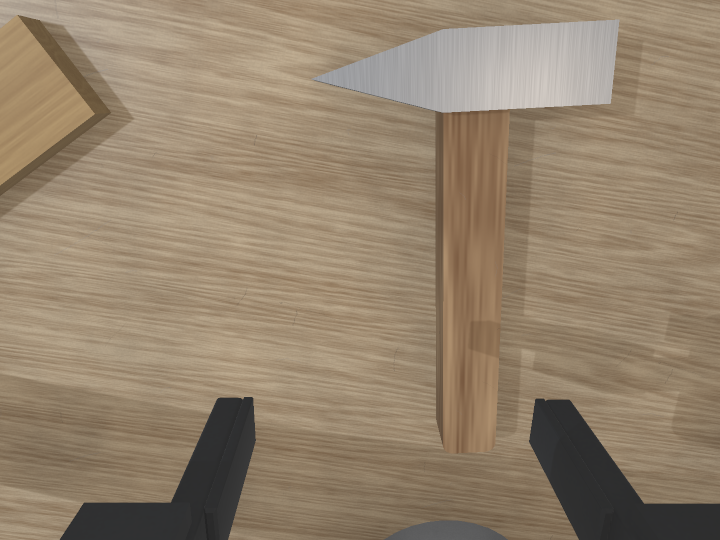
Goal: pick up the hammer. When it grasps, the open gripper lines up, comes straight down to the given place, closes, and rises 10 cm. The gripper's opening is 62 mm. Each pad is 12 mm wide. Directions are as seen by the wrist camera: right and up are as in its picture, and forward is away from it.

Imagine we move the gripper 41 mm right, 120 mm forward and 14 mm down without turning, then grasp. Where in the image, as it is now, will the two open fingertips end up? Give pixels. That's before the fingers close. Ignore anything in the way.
[398, 372] and [533, 372]

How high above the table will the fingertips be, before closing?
6 mm

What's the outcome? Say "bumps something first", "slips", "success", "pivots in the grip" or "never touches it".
pivots in the grip
